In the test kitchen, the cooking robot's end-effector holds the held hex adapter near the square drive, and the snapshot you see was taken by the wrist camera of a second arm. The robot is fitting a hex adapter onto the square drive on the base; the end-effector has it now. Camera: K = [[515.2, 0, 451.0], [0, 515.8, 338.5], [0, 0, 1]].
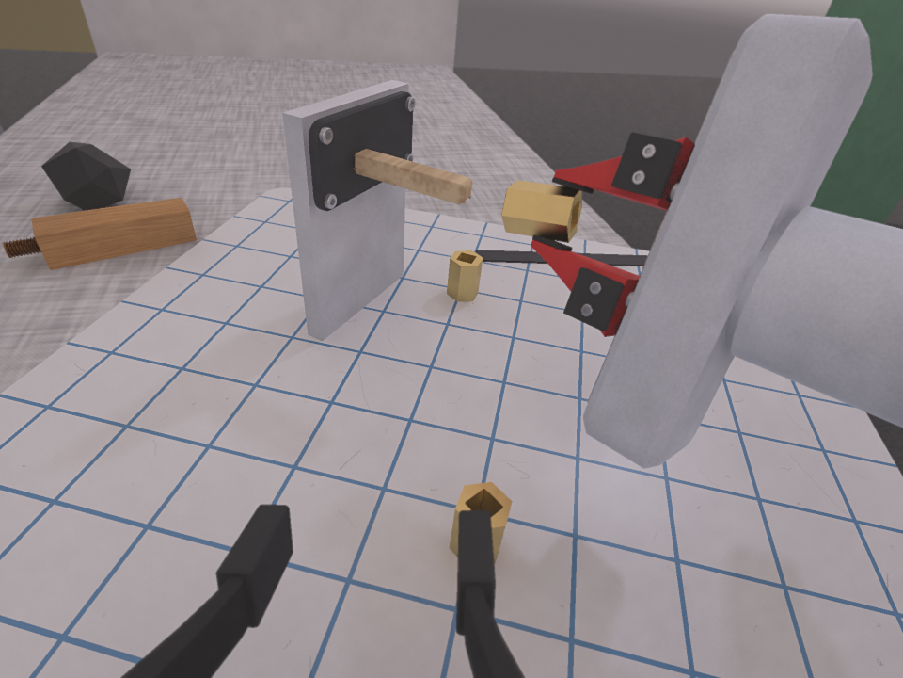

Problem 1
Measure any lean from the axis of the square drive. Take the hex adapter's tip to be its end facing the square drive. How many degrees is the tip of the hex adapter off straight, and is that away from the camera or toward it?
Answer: 2°, away from the camera

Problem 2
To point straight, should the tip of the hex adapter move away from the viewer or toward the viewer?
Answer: toward

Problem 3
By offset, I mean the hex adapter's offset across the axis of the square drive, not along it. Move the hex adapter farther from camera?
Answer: Yes

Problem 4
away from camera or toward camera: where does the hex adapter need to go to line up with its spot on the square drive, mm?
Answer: away from camera, 12.6 mm

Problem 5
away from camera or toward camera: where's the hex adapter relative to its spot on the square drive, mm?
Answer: toward camera, 12.6 mm

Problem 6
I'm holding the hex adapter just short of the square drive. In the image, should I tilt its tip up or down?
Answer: Up

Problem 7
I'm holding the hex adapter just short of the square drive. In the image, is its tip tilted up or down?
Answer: Down
